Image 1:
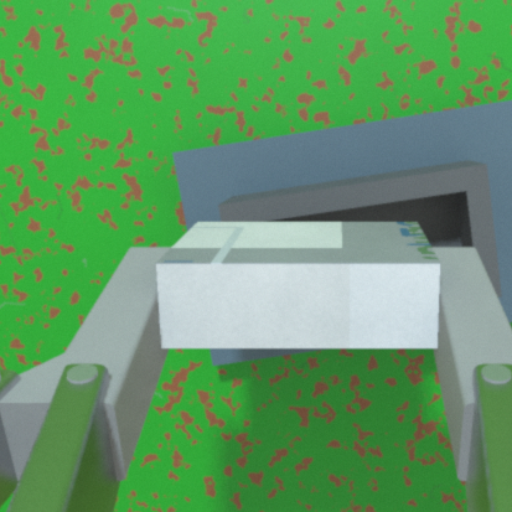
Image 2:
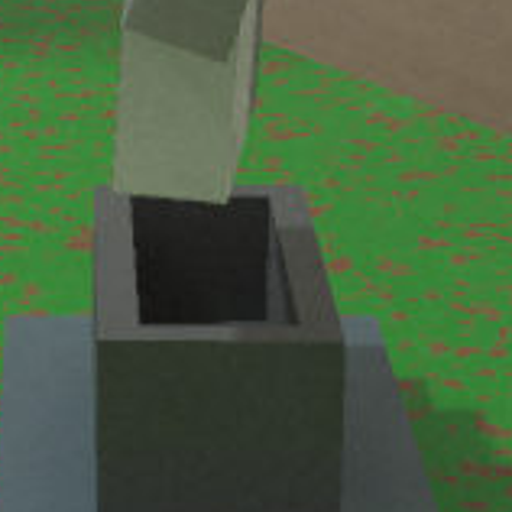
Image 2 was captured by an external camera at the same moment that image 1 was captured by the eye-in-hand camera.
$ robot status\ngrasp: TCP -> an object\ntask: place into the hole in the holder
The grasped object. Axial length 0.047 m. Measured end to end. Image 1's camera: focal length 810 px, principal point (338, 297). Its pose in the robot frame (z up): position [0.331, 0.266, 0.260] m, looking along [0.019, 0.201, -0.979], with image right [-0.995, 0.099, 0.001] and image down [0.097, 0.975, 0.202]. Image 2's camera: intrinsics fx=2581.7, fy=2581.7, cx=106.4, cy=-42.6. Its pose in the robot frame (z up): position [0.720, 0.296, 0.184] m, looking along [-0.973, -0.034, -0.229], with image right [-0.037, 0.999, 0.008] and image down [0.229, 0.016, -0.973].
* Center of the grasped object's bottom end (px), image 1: (307, 256)
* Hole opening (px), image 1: (361, 251)
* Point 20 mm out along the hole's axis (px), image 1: (364, 263)
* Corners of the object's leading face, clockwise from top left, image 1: (197, 222), (417, 222), (415, 289), (200, 289)
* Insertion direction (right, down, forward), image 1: [0.00, -0.20, 0.98]
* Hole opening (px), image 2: (209, 256)
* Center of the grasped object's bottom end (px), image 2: (187, 143)
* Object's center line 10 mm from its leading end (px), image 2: (192, 81)
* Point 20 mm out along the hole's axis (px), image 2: (211, 136)
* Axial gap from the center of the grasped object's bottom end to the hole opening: 23.0 mm
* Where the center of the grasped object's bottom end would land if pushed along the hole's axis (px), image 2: (185, 285)
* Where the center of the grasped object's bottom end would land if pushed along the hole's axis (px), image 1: (310, 243)
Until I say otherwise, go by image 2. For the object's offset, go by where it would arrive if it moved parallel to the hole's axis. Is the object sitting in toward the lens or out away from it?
in
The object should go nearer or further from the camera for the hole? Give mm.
Further, 13.5 mm.
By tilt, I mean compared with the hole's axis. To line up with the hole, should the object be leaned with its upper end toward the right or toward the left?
Its upper end should be leaned toward the left.
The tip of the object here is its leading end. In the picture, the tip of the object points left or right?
left
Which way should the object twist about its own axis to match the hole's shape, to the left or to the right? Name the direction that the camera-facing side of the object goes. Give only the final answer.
Right
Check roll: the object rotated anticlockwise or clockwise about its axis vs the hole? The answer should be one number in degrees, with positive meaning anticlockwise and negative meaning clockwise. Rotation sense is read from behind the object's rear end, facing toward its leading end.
-9
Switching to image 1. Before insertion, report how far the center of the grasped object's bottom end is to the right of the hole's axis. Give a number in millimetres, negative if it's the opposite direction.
-13.8
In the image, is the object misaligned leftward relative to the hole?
Yes
